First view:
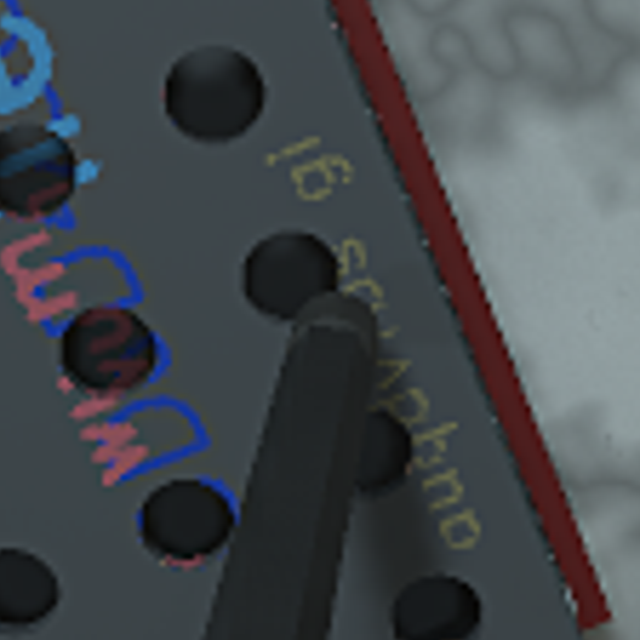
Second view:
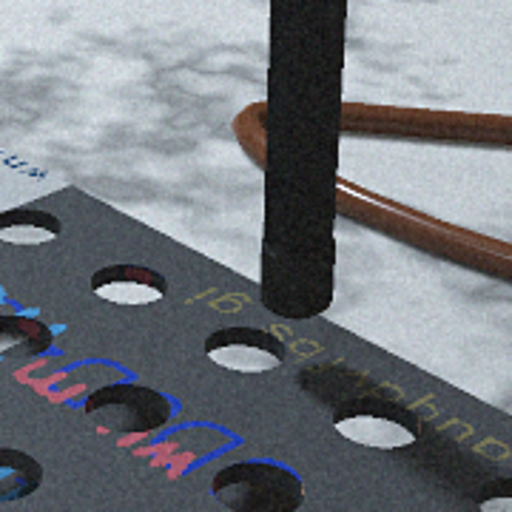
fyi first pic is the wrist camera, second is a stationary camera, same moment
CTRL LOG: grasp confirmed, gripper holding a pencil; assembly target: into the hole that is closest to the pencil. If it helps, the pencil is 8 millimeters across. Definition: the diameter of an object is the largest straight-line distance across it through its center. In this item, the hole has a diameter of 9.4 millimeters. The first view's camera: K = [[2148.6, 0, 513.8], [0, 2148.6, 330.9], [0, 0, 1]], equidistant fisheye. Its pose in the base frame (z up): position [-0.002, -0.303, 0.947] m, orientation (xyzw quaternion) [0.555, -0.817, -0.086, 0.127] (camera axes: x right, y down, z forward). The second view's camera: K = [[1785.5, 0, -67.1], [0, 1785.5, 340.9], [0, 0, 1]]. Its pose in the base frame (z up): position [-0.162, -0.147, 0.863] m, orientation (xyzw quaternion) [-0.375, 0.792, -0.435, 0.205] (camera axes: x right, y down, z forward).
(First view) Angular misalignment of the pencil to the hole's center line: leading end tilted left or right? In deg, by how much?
6.6 degrees right

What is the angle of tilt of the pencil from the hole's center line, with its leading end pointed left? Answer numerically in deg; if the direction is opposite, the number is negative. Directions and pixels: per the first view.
-6.6

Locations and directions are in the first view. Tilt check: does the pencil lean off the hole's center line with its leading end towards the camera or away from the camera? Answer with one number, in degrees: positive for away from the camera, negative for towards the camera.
-2.5

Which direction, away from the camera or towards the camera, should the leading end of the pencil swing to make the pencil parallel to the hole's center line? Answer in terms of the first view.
away

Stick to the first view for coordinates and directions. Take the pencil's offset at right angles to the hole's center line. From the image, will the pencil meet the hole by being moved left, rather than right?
Yes

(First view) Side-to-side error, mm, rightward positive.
4 mm

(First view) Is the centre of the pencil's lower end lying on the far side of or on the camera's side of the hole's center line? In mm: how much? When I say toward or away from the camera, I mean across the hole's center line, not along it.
3 mm to the far side

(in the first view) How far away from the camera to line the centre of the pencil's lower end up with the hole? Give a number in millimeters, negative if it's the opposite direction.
-3

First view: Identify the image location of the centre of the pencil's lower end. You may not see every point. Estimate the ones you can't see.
(337, 329)

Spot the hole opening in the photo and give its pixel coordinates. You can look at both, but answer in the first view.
(291, 279)

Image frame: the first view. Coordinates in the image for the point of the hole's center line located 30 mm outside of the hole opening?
(296, 375)

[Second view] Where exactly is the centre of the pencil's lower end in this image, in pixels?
(296, 303)

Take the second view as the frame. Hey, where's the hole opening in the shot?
(245, 348)

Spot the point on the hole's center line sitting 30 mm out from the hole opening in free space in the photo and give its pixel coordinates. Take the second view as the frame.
(272, 110)

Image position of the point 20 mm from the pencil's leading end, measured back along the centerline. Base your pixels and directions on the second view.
(302, 150)

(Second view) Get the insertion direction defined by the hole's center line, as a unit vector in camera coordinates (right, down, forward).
[0.00, 0.84, 0.54]

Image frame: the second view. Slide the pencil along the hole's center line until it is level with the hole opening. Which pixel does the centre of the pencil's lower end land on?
(289, 356)

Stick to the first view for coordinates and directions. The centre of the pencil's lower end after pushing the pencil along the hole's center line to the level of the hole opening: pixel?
(335, 308)
